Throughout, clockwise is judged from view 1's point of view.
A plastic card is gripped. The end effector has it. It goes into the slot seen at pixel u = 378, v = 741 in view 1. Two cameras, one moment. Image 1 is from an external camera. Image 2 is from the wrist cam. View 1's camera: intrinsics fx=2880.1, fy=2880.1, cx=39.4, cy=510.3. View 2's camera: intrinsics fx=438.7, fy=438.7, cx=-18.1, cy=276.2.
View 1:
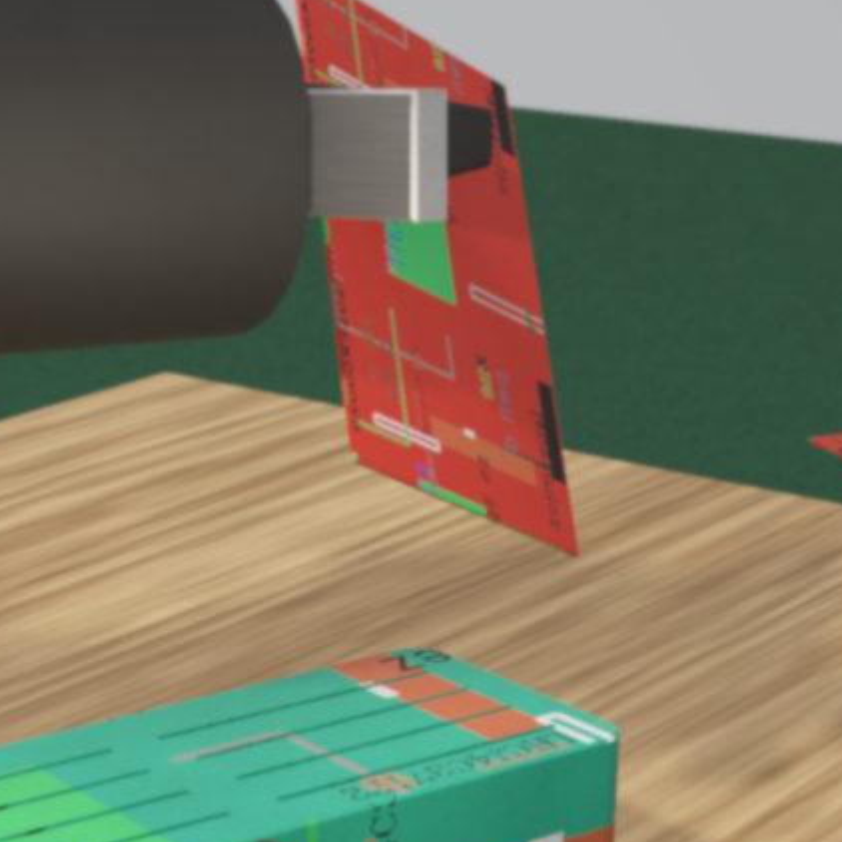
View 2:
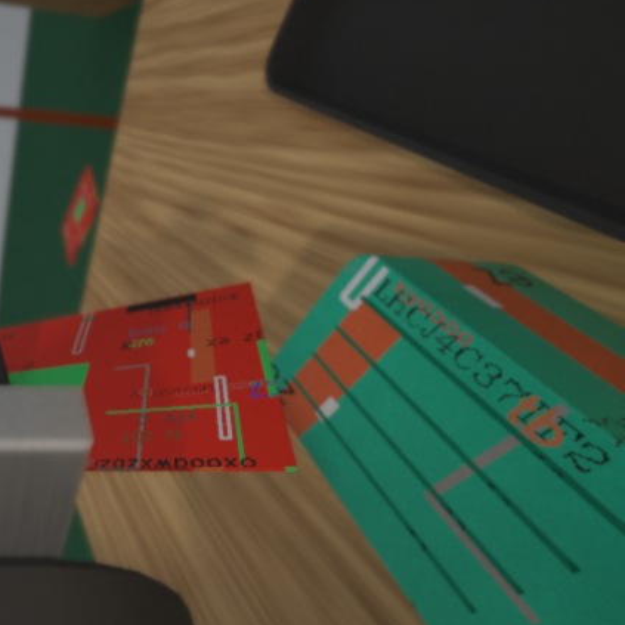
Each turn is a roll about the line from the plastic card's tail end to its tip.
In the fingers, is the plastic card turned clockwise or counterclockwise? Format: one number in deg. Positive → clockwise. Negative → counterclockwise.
9
